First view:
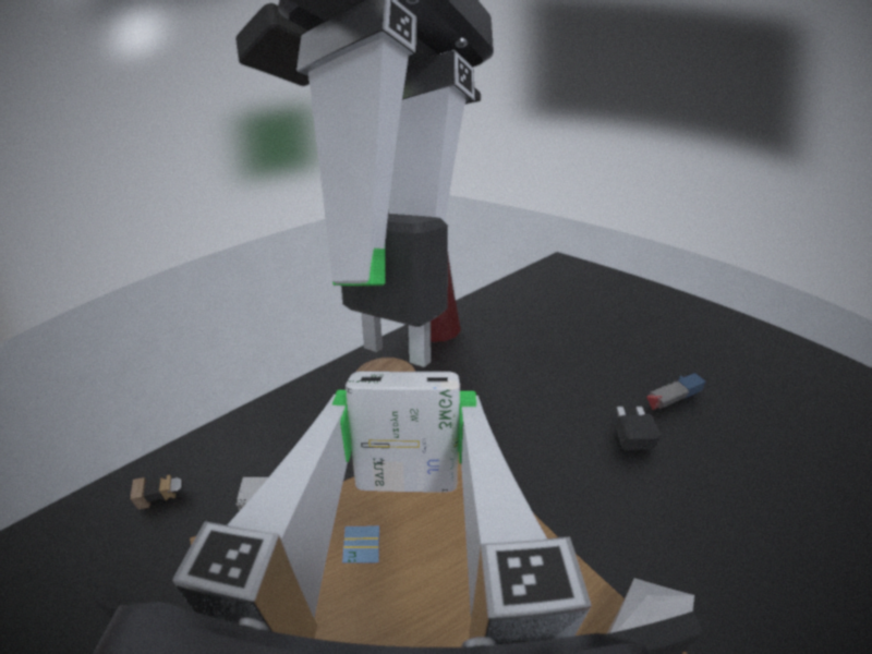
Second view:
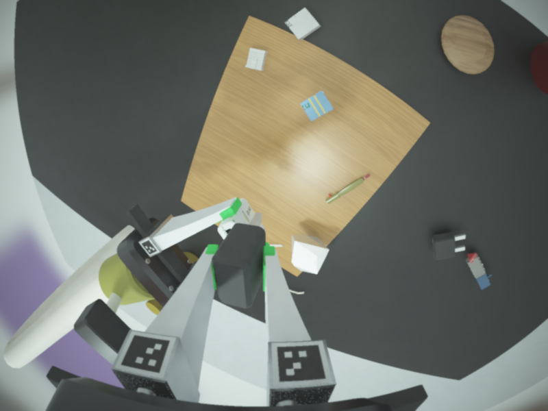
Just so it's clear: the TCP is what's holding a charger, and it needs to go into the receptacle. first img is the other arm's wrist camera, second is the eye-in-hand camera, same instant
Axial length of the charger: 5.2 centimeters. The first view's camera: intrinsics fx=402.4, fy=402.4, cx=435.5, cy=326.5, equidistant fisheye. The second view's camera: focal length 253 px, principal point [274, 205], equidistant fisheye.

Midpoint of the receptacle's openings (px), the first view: [404, 379]
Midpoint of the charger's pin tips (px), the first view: [395, 355]
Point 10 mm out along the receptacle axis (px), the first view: [403, 350]
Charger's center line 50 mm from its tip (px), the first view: [390, 222]
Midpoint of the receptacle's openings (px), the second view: [238, 245]
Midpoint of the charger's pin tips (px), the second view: [259, 230]
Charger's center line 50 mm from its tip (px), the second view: [232, 284]
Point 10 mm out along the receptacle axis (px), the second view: [235, 253]
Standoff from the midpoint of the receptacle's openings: 1.7 mm
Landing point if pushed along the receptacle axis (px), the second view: [259, 229]
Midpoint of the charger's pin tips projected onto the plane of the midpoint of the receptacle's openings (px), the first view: [395, 360]

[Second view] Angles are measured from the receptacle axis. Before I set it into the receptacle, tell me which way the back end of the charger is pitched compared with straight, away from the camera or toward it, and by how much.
Away from the camera by 7.7°

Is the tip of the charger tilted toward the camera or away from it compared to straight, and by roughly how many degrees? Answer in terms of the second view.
Toward the camera, 7.7°

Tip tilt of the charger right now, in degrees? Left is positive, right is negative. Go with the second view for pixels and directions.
-7.1°

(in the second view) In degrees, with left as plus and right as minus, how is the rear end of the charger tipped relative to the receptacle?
+7.1°

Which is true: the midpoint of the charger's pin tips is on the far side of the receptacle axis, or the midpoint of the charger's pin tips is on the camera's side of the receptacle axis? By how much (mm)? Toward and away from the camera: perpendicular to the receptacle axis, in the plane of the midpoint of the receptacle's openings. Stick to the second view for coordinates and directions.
Camera's side, 18.0 mm

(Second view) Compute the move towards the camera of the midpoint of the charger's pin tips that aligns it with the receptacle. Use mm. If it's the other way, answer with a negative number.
-18.0

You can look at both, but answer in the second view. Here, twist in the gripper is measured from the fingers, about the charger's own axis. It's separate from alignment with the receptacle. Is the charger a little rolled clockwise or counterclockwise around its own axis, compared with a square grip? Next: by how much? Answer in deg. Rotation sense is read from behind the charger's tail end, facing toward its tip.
Counterclockwise, 1.4°

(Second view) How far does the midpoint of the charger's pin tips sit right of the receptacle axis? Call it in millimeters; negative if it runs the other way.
10.4

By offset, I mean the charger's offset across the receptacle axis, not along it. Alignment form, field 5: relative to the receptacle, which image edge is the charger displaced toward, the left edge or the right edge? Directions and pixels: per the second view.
Right edge

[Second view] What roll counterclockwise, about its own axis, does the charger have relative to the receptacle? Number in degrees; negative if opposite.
-31.4

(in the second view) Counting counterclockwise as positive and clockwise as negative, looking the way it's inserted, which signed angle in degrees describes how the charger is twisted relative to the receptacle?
-31.4°
